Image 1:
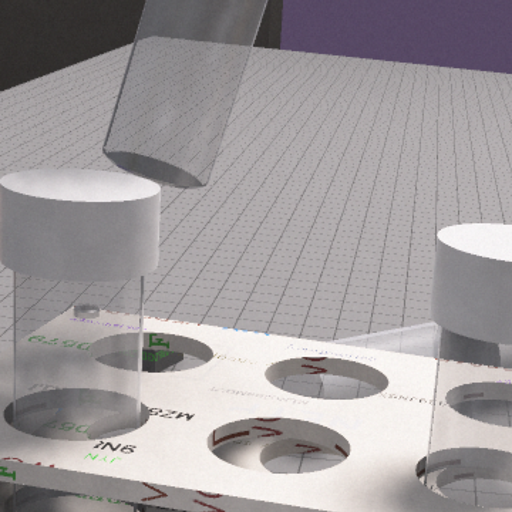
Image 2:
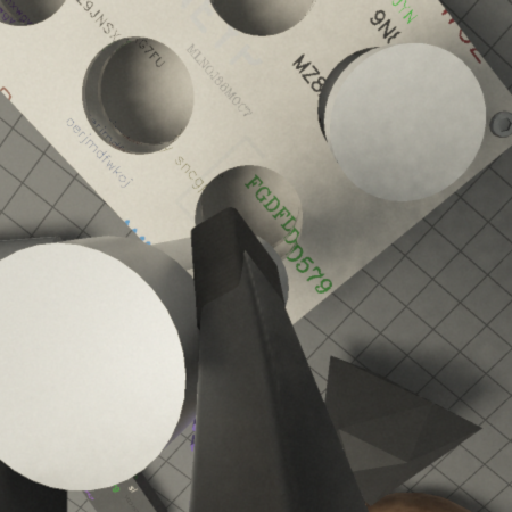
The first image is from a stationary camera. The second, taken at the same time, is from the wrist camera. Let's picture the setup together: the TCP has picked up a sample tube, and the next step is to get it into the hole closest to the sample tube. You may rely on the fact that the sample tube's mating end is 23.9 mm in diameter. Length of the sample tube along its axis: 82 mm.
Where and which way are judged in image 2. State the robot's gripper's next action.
Swing the sample tube's rear end 12° right and 9° down in the image, pivoting on its tip. Move the sample tube 2.4 mm right and 6.0 mm up in the image. Then guide it straight in.
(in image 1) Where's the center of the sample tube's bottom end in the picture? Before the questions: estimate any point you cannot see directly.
[154, 169]
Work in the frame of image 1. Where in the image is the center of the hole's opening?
[151, 351]
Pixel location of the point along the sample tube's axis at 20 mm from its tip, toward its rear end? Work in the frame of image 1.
[181, 83]
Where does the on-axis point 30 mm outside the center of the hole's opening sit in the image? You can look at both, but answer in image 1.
[156, 221]
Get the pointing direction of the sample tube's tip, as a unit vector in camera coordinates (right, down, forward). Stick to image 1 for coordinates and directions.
[-0.35, 0.89, 0.29]
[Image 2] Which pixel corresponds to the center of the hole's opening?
[248, 220]
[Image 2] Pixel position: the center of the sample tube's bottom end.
[233, 286]
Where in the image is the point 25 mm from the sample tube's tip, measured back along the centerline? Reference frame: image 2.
[201, 302]
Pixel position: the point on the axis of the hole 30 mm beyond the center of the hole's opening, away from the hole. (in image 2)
[246, 247]
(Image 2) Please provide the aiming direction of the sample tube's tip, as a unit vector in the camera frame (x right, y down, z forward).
[0.27, -0.18, 0.95]
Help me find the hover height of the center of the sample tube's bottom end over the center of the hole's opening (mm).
40.1
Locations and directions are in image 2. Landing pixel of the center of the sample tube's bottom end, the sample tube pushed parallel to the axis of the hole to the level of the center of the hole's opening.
[238, 243]
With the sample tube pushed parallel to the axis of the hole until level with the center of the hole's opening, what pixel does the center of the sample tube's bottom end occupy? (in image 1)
[148, 342]
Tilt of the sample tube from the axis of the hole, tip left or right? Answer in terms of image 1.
left
